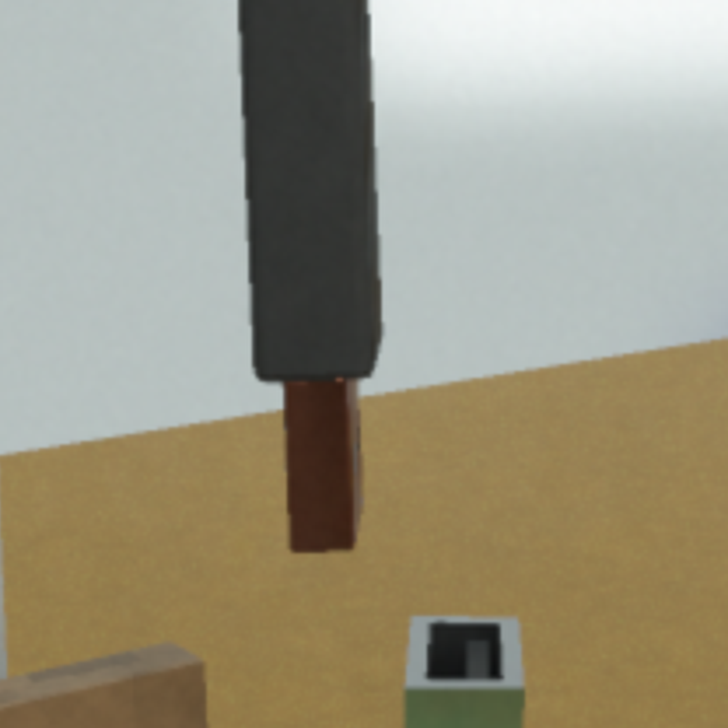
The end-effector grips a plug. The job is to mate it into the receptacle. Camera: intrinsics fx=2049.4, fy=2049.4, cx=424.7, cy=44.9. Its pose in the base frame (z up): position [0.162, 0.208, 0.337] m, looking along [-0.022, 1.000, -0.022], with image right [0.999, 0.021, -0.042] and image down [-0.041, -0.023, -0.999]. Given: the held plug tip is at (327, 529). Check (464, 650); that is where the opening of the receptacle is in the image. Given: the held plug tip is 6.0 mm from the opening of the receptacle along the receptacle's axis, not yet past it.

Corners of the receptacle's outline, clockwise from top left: (429, 621), (500, 622), (503, 681), (425, 680)
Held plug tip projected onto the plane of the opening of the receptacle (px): (327, 612)
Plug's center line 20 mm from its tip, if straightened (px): (328, 248)

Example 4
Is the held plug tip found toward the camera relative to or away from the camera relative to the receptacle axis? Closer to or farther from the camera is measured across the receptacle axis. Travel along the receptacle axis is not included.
Away

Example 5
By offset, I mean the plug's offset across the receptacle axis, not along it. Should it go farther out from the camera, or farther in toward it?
Farther in toward the camera, 8.5 mm.

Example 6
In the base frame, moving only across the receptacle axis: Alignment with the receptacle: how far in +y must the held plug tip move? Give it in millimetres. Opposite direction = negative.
-8.1

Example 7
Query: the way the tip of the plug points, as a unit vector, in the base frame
[0.00, 0.01, -1.00]

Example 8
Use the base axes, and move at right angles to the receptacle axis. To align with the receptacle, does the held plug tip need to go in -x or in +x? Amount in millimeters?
+x, 9.7 mm

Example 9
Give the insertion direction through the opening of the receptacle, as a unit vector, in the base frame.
[-0.05, 0.00, -1.00]

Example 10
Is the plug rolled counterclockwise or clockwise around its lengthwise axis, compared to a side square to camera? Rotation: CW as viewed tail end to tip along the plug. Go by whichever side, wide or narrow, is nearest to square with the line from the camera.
Clockwise
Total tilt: 3 degrees
